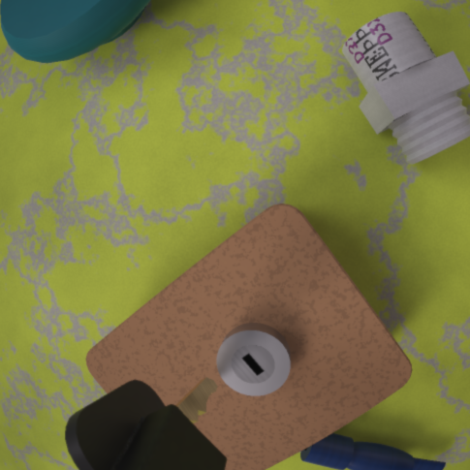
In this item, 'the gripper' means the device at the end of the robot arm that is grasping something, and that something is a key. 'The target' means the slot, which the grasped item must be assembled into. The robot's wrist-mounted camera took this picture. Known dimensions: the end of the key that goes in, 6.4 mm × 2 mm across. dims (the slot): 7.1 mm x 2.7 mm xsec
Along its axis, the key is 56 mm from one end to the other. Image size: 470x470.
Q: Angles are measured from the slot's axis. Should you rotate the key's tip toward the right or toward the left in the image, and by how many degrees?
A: Toward the left, 7°

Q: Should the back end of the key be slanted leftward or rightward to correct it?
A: It should be slanted rightward.

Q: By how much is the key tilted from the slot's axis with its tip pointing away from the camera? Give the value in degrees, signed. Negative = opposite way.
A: +7

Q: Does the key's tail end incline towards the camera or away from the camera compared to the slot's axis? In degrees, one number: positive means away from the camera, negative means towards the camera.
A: -7

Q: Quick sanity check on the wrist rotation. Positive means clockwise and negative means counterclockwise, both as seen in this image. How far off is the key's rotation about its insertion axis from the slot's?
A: 5°
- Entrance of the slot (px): (253, 364)
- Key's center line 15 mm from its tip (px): (196, 404)
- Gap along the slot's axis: 2.6 mm
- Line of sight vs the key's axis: 26°
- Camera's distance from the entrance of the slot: 10.0 cm
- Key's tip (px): (212, 384)

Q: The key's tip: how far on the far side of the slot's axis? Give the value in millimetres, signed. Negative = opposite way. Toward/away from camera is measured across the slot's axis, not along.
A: +9.2

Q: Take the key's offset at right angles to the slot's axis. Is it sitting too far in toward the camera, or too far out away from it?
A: Too far out away from it
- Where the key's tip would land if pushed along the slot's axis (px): (214, 380)
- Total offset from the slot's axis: 12.8 mm
